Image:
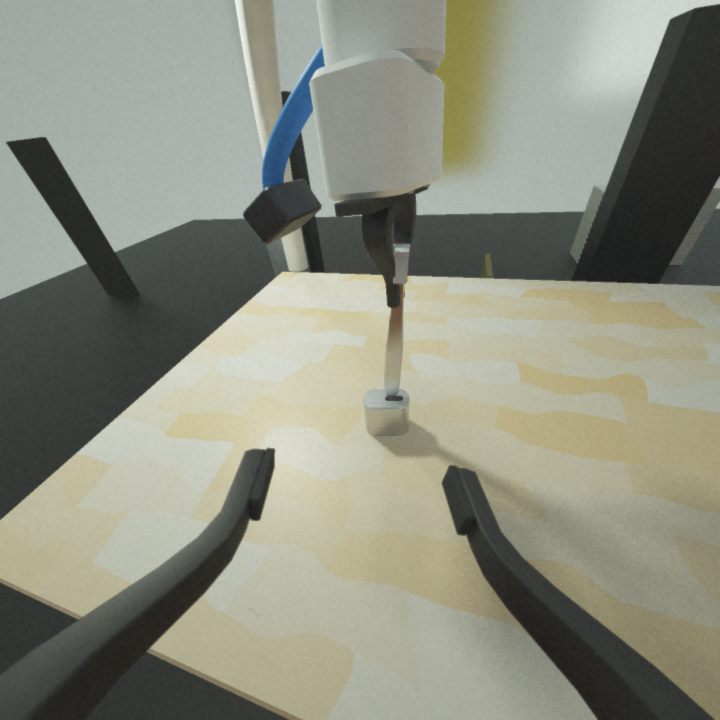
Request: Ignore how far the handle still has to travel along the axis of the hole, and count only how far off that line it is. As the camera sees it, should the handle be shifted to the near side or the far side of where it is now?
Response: the near side

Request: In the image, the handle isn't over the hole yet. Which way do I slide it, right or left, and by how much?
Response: Right, 2.7 mm

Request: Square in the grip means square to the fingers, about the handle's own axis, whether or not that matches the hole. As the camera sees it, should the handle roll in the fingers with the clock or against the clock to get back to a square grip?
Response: with the clock

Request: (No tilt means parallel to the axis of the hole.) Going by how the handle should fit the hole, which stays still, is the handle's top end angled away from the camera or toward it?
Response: The top end is angled 4 degrees away from the camera.

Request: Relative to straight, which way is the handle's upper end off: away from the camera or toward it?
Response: Its upper end is off away from the camera.

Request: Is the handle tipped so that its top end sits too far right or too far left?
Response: right

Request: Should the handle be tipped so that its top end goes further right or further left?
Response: left
